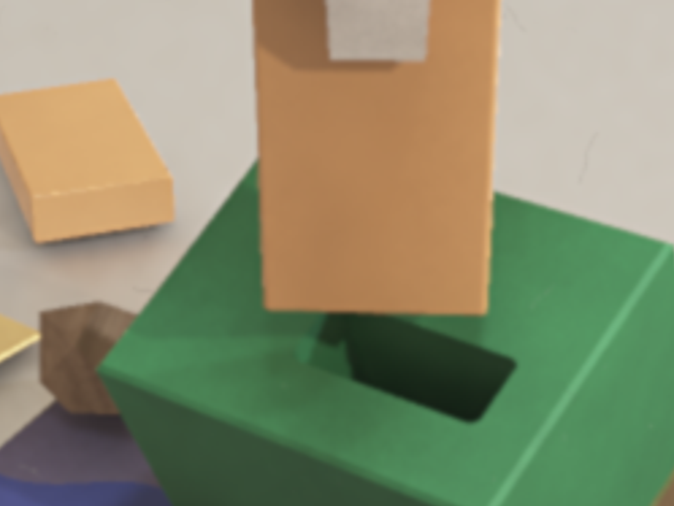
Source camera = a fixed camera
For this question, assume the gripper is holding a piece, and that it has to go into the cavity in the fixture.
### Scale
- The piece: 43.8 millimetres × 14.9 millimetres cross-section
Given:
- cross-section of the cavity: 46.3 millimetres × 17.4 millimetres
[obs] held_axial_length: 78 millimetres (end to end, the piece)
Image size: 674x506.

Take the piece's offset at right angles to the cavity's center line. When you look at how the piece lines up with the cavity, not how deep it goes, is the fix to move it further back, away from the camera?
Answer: No
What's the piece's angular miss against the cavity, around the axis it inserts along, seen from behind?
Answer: 31 degrees counterclockwise
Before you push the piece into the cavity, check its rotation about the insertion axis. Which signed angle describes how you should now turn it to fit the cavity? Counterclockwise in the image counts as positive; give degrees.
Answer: -31°
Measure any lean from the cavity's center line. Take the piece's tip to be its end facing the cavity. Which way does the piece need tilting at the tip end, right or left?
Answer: Right
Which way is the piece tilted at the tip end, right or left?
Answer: Left
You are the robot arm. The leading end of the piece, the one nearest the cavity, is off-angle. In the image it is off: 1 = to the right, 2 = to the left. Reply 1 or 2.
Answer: 2
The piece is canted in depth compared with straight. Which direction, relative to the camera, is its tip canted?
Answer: Toward the camera
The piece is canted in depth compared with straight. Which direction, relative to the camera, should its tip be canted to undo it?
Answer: Away from the camera
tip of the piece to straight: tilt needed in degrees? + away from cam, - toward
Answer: +14°
